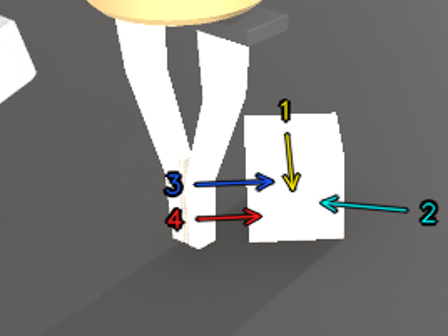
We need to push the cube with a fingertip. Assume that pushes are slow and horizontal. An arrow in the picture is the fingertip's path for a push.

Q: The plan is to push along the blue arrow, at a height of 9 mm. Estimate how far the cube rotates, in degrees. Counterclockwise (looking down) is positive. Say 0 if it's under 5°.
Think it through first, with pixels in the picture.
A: The push goes from (196, 184) to (271, 181).
In the picture, it goes mostly right.
The center of mass is at (293, 176). Projected to the push's height, it's at (293, 199).
The push's line passes above the center of mass.
Pushing right, above the center of mass, turns it clockwise.
Answer: -31
